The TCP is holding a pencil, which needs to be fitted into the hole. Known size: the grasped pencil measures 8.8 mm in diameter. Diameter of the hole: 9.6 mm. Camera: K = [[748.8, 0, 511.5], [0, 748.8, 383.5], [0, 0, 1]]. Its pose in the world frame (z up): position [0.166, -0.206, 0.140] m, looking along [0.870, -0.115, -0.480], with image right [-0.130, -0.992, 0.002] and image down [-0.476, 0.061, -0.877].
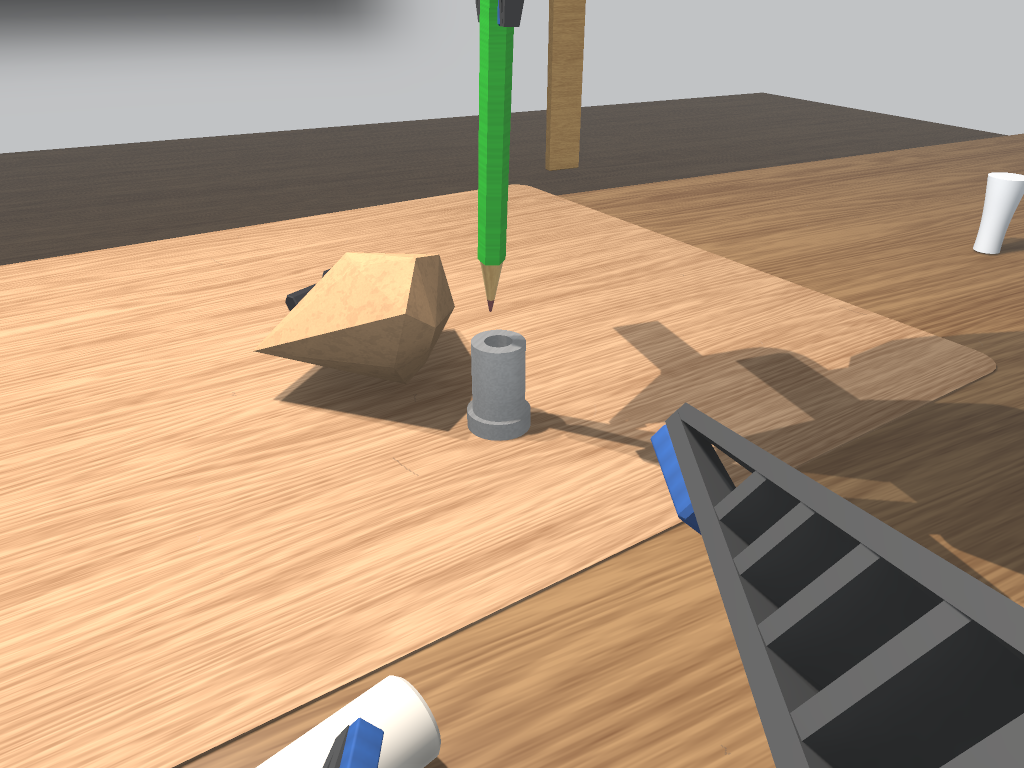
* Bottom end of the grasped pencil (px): (490, 311)
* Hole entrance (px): (498, 341)
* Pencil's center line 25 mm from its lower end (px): (492, 244)
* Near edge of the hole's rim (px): (498, 347)
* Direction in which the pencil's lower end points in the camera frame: [-0.04, 0.77, 0.64]
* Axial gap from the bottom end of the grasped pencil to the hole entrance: 0.0099 m
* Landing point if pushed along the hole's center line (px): (490, 338)
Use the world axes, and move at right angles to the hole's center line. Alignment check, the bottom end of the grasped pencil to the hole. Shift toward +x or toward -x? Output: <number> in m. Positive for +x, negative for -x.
-0.0027
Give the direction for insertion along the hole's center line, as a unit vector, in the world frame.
[0.00, 0.00, -1.00]
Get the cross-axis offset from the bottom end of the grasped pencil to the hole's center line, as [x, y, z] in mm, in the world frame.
[-2.7, -2.3, 0.0]
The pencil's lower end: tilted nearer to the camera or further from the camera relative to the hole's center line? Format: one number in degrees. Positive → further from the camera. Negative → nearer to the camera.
11
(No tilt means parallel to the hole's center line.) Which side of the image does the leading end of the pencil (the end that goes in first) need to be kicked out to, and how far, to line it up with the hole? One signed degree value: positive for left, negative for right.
-2°
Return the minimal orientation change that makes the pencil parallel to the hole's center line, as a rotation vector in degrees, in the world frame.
[-1, 11, 0]
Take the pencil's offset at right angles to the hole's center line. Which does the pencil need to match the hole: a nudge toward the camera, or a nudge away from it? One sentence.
It needs a nudge toward the camera.
